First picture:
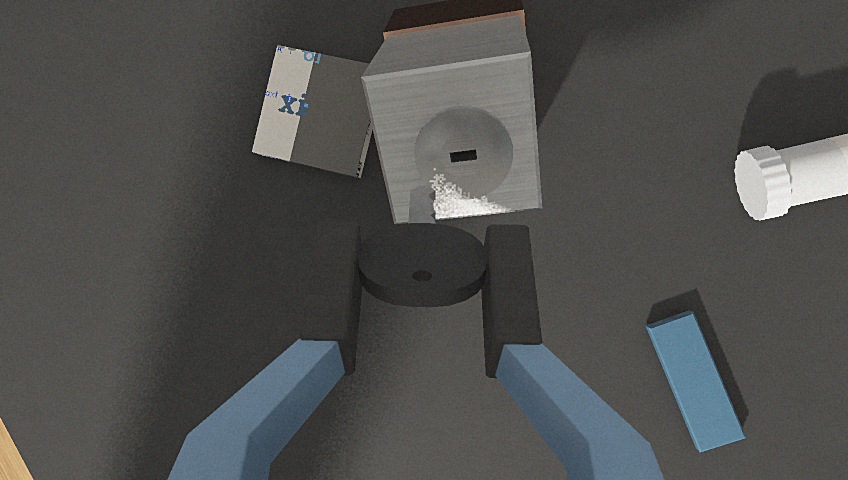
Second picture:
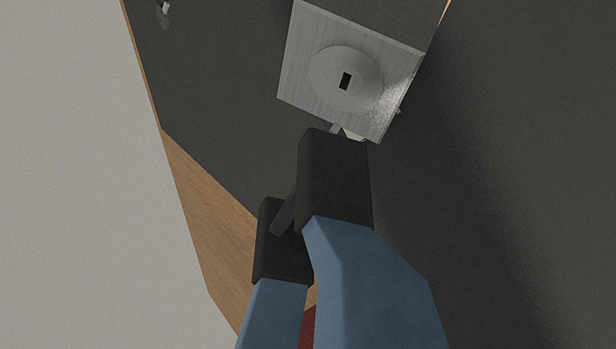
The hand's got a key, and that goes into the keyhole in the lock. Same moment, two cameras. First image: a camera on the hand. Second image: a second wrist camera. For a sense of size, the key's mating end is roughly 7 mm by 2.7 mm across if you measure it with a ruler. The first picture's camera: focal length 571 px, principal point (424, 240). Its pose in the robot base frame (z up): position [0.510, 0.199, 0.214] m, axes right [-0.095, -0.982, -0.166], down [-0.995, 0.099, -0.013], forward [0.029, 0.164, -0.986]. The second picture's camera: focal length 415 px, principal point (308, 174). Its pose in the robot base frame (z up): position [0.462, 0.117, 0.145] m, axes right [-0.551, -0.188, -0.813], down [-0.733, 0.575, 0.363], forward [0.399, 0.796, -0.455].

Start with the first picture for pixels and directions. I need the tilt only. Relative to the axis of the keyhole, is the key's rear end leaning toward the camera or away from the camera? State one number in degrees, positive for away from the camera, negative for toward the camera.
-1

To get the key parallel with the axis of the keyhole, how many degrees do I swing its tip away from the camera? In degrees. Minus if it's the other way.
-1

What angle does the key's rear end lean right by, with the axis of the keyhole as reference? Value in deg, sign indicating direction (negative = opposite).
5

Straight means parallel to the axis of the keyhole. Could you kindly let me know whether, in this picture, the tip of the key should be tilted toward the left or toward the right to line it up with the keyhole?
The tip should be tilted toward the right.

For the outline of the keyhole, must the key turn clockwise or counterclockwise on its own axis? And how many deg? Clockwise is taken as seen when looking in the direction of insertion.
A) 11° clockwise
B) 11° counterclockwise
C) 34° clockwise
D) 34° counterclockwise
B

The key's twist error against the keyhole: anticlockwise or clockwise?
The twist error is clockwise.

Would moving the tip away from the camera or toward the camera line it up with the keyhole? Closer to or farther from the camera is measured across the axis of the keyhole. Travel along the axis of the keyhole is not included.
Toward

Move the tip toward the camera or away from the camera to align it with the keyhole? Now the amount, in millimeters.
Toward, 6.7 mm
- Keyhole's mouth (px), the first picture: (463, 156)
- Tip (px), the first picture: (423, 190)
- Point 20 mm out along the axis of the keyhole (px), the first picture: (460, 188)
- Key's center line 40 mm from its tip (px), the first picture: (422, 275)
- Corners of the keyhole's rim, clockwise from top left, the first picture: (449, 152), (475, 149), (477, 159), (451, 162)
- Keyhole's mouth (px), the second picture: (345, 81)
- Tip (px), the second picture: (336, 125)
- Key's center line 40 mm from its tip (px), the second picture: (292, 204)
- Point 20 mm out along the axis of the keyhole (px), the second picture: (324, 116)
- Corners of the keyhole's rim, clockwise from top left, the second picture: (343, 71), (351, 75), (346, 90), (338, 87)
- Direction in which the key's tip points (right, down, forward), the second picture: [0.37, -0.65, 0.66]
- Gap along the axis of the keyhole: 10.7 mm
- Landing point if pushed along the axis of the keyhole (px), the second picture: (346, 107)
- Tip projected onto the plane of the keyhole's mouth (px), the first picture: (427, 173)
